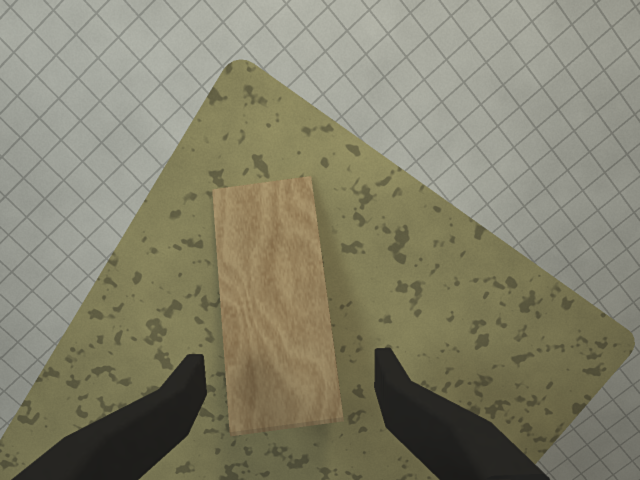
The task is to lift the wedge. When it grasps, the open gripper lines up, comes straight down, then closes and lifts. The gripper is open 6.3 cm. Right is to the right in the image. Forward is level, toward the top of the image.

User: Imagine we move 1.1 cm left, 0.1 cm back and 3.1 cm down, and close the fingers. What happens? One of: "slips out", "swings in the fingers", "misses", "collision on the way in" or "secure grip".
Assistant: secure grip

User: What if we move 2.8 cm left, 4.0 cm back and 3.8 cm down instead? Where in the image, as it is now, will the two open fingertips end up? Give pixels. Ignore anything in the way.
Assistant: (171, 411) and (301, 407)

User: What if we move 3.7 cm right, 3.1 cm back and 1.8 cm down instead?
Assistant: (306, 418) and (451, 413)
